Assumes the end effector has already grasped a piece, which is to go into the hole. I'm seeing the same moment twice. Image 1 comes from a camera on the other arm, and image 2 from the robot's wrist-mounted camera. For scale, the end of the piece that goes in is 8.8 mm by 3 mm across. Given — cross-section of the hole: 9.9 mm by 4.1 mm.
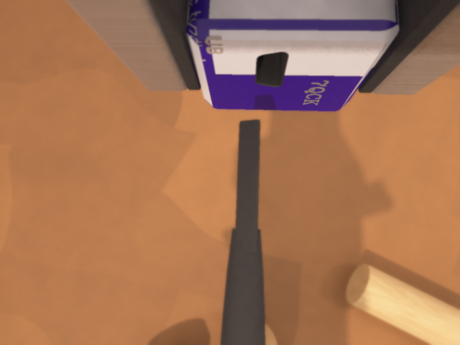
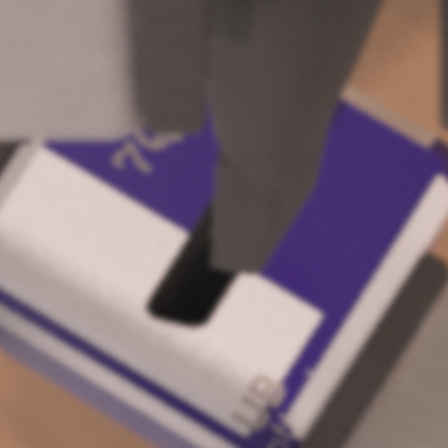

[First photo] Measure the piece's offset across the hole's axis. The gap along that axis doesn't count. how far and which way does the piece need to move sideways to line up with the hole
2.9 mm right

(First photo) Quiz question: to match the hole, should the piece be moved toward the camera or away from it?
Toward it

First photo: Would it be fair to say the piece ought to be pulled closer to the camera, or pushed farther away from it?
pulled
